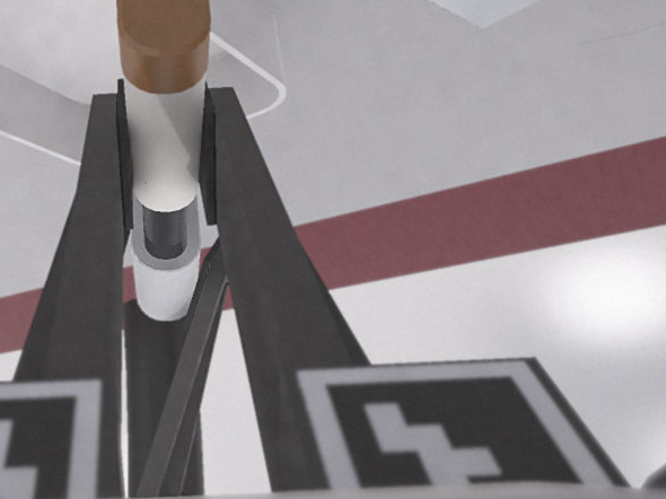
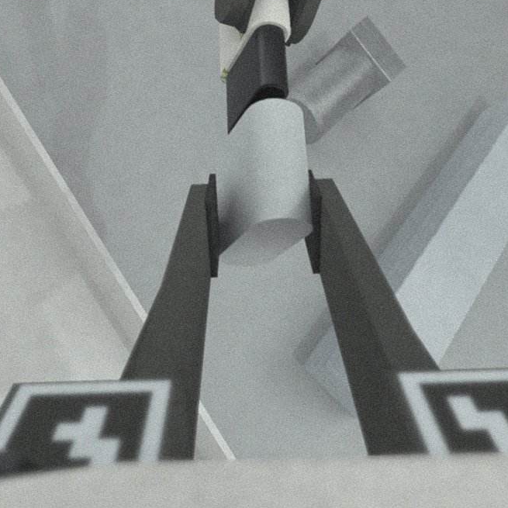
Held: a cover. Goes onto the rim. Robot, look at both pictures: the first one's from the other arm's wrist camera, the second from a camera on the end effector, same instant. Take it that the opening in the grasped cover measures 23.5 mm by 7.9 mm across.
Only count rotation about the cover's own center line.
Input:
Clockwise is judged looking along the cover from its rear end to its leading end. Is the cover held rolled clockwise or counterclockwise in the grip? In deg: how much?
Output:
clockwise, 25 degrees
